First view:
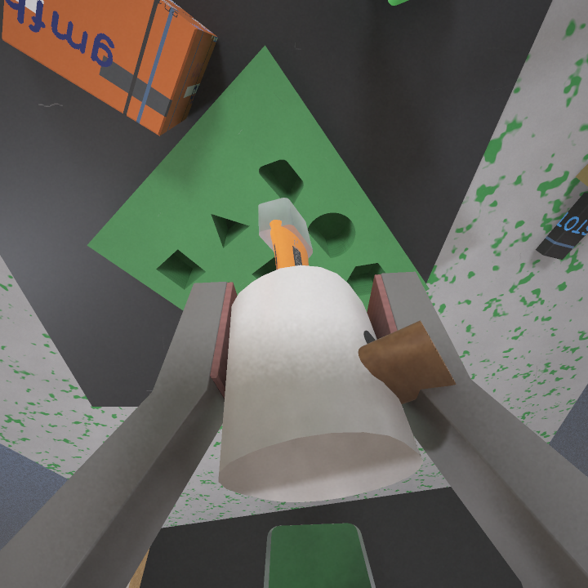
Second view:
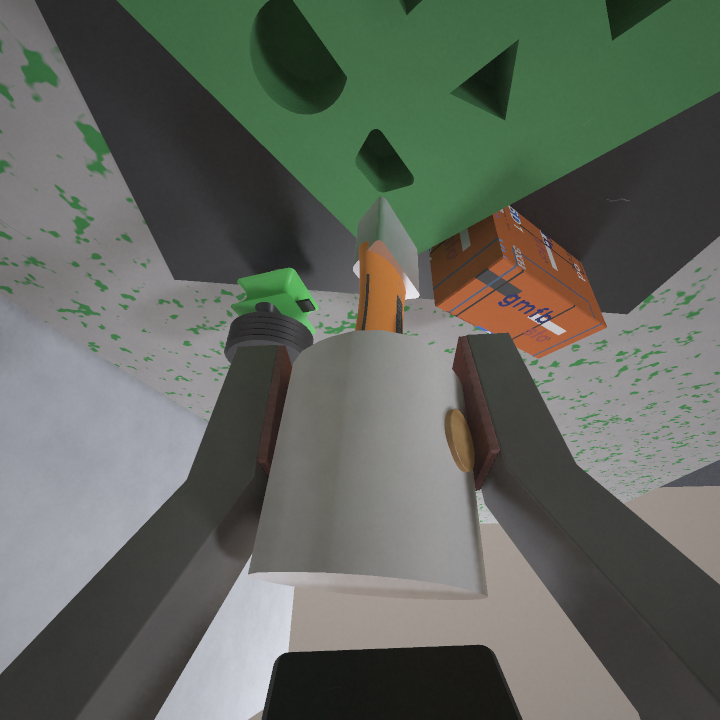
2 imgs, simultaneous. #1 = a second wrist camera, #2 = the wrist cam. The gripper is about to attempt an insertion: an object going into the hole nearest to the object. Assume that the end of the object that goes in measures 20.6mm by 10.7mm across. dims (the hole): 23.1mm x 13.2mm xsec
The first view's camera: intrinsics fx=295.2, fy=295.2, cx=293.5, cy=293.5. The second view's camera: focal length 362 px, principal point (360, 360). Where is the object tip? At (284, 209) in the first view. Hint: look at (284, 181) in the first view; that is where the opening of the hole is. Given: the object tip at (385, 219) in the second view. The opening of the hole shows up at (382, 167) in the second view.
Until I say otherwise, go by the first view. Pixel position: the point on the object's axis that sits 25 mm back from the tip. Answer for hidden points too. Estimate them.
(289, 246)
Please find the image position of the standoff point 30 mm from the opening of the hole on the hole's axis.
(286, 205)
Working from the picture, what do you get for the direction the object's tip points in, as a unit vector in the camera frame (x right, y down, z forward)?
[-0.10, -0.69, 0.72]
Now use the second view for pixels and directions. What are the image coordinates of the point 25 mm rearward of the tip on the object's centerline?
(383, 277)
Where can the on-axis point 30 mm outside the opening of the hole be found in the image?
(383, 226)
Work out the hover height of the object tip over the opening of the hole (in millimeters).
29.3
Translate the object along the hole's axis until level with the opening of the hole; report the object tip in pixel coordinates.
(384, 161)
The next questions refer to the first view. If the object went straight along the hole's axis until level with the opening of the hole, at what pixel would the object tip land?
(282, 185)
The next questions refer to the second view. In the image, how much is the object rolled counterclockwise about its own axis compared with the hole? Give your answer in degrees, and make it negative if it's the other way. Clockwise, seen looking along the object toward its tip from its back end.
-5
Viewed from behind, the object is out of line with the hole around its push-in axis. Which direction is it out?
Clockwise
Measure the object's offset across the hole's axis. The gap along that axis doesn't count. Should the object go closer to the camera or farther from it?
Farther
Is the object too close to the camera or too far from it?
Too close
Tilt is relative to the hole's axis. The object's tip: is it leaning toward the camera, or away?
away
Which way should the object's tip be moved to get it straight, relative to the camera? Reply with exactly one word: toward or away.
toward
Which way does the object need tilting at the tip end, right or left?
Left
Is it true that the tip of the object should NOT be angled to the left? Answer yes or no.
no
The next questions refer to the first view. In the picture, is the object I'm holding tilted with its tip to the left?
Yes
